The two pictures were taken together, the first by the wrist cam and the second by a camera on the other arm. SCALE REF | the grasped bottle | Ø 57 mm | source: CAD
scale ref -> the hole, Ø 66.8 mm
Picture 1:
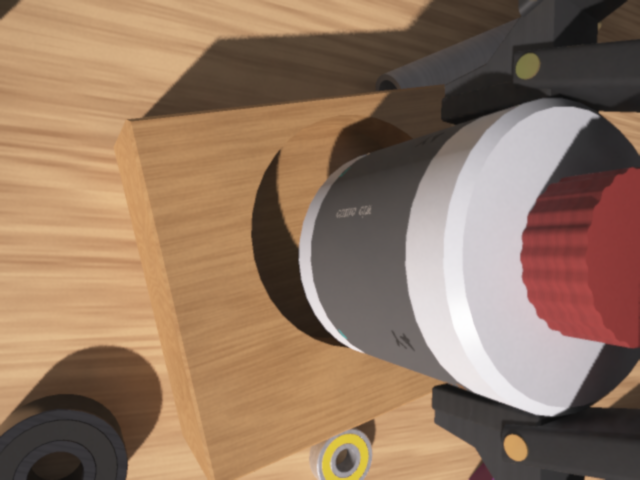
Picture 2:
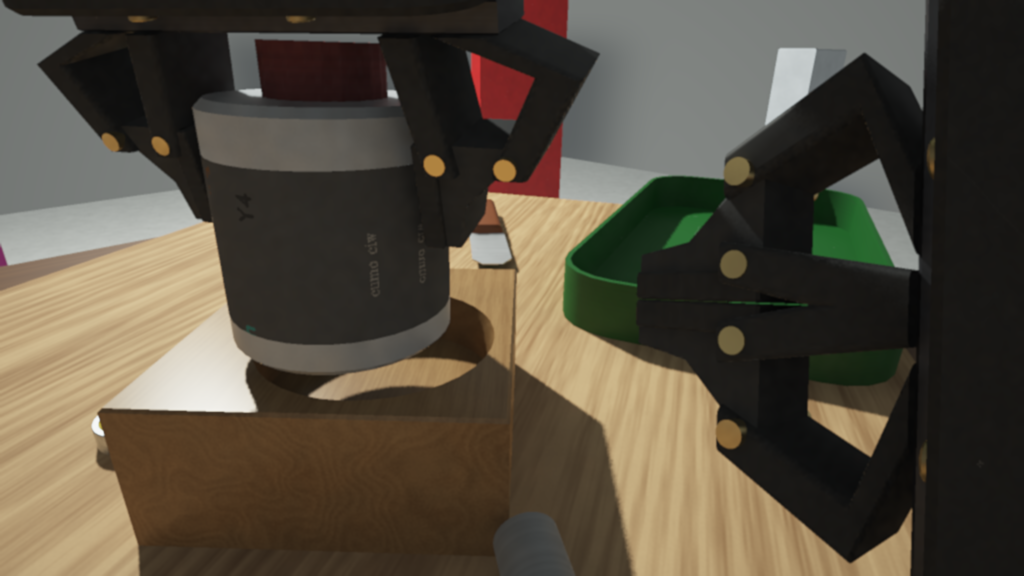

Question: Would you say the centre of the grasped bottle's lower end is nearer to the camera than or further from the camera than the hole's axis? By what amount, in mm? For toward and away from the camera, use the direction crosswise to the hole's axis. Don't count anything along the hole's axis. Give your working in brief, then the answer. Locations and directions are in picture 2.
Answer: Picture 2: leading end at [347, 324], hole at [378, 334]
Picture 1: leading end at [388, 253], hole at [362, 231]
Let g be the gap along the axis, d the offset away from picture 2's camera, and s the offset to the right in picture 2
s ≈ -8.3 mm
In picture 2 it looks 3.6 mm out along the axis: 0.89 g + 0.45 d + 0.01 s = 3.6
In picture 1 it looks 7.2 mm out along the axis: 0.51 g - 0.76 d - 0.4 s = 7.2
Solving: g = 5.0 mm, d = -1.7 mm
Final answer: 1.7 mm nearer
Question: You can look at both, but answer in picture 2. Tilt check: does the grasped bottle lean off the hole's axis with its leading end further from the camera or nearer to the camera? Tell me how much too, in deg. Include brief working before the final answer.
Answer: Leading end at [347, 324]
50 mm back along its center line: [330, 141]
If it were straight, that would be at [327, 140]
The difference has a component of 0.2 px nearer to the camera
At about 0.6 px/mm, that's 0.2 / 0.6 = 0.3 mm
Its rear end leans asin(0.3 / 50) = 0° that way
Final answer: 0°
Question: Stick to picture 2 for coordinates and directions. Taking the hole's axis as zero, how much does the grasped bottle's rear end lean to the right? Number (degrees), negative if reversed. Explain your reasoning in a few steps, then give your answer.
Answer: Leading end at [347, 324]
50 mm back along its center line: [330, 141]
If it were straight, that would be at [327, 140]
The difference has a component of 2.9 px to the right
At about 4.28 px/mm, that's 2.9 / 4.28 = 0.7 mm
Its rear end leans asin(0.7 / 50) = 1° that way, so its leading end points to the left
Final answer: 1
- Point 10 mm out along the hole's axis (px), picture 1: [381, 230]
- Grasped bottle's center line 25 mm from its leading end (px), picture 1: [446, 254]
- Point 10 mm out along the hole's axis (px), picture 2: [375, 303]
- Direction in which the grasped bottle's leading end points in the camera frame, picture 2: [-0.03, 0.92, 0.39]
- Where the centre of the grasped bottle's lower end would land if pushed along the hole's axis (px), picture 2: [348, 340]
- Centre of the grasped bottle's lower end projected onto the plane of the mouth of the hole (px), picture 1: [379, 253]
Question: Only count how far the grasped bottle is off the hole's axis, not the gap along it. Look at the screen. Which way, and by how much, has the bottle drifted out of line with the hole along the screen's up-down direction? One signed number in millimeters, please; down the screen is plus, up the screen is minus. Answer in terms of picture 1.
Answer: +6.3 mm
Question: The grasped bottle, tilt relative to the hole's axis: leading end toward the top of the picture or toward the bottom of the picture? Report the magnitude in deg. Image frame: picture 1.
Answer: 1° down
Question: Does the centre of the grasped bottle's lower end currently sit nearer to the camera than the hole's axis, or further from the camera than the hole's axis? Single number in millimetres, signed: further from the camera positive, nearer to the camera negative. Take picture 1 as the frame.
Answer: 5.6
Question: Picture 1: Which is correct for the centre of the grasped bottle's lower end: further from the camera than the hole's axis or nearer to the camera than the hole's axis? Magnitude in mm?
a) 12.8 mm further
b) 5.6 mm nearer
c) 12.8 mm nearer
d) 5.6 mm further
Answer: d
